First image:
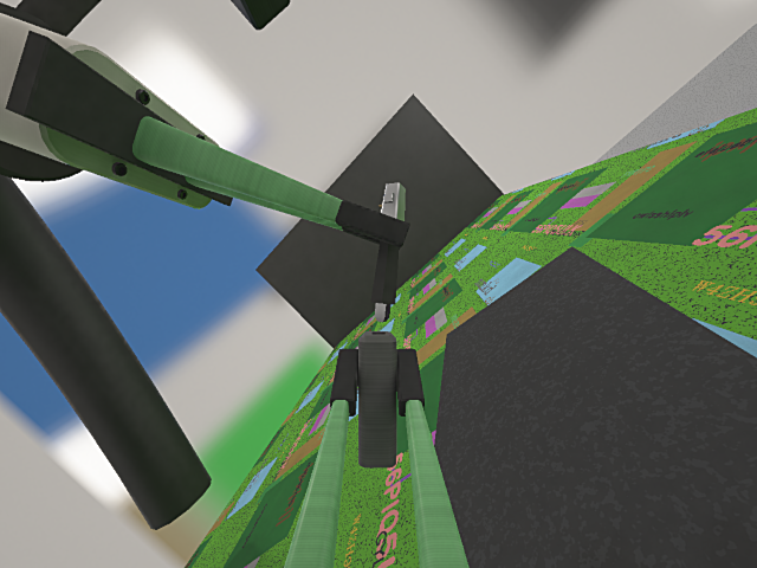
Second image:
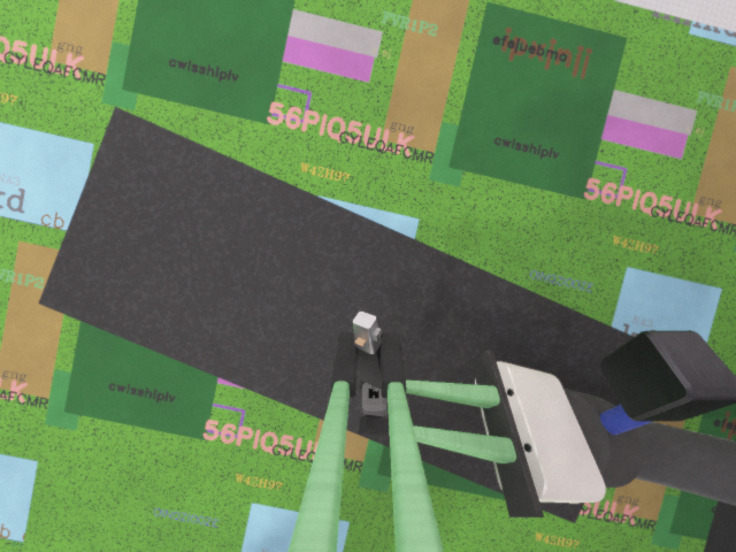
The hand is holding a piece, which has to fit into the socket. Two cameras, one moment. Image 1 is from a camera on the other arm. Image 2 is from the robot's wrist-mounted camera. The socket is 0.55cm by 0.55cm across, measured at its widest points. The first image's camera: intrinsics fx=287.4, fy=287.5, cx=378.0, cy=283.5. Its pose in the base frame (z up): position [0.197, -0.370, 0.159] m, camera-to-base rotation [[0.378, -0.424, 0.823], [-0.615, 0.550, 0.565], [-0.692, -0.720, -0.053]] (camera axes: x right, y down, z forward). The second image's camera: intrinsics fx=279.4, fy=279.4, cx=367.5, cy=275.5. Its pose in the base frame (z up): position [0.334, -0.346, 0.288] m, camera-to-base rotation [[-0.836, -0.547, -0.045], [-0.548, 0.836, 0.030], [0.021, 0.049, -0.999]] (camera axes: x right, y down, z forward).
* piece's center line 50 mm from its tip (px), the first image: (393,206)
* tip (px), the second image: (375,387)
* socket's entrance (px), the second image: (373,393)
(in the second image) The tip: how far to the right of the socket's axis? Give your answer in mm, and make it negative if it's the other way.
1.0
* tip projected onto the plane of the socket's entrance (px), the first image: (381,333)
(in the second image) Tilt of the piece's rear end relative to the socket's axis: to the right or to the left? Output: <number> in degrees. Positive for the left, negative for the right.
4
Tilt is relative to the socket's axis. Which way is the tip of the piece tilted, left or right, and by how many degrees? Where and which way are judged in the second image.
Right, 4 degrees
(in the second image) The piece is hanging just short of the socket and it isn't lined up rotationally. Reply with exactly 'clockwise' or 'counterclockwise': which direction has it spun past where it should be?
clockwise
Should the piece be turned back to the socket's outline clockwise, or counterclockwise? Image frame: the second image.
counterclockwise
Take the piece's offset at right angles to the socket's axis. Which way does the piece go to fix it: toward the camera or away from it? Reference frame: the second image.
Toward the camera, 1.2 mm.
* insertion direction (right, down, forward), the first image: [0.00, 1.00, 0.01]
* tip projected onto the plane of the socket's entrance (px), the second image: (375,390)
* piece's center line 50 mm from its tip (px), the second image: (366,332)
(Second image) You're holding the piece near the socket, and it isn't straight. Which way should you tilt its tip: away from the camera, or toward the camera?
away
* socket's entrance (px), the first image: (378,333)
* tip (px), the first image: (381,321)
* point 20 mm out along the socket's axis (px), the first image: (378,286)
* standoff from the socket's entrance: 5.1 mm
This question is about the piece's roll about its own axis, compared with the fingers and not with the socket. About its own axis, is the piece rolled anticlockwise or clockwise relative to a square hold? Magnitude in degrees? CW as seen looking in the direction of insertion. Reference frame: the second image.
Hard to tell from this view: somewhere between 41° clockwise and 10° clockwise. I'd look again from closer, or from another side.
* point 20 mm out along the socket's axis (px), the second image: (373,379)
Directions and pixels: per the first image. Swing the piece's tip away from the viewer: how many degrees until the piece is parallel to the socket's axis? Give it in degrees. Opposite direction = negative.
4
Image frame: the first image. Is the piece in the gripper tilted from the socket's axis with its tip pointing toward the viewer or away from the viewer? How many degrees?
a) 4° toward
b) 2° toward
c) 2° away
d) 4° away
a
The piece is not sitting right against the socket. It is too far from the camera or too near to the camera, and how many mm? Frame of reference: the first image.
Too near to the camera, by 1.0 mm.
